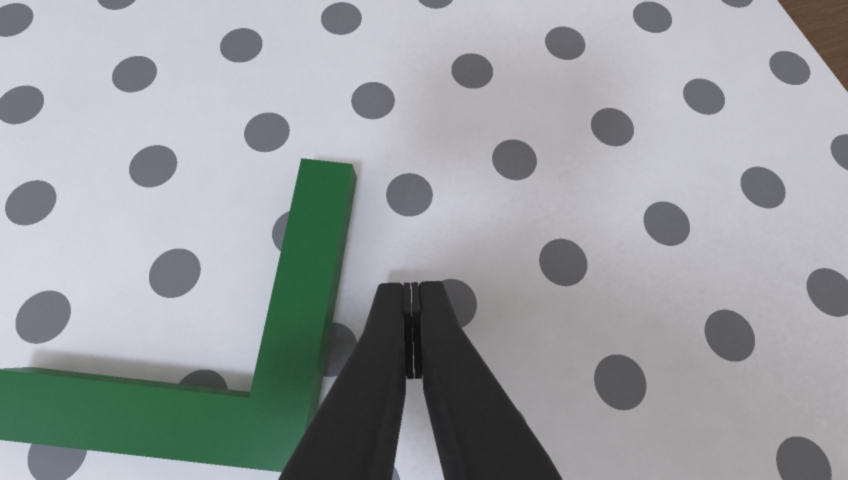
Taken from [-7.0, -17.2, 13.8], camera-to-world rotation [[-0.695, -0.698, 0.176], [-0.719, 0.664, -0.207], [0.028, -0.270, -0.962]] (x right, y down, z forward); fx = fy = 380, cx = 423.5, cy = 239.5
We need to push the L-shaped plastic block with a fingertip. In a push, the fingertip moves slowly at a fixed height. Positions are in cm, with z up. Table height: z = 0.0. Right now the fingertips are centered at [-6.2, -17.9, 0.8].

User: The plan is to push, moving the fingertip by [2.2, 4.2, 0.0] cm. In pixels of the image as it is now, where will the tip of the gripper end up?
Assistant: [272, 353]

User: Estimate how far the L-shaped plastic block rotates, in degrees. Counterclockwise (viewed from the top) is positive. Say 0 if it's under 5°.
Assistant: 0
